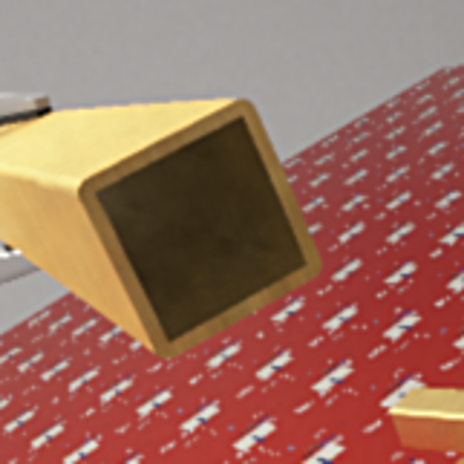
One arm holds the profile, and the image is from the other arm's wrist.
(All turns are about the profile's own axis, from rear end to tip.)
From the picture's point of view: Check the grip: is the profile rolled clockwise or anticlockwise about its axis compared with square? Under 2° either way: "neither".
anticlockwise

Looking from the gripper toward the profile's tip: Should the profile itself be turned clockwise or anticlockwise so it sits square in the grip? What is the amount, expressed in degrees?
anticlockwise, 14°

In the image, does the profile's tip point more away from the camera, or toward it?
toward
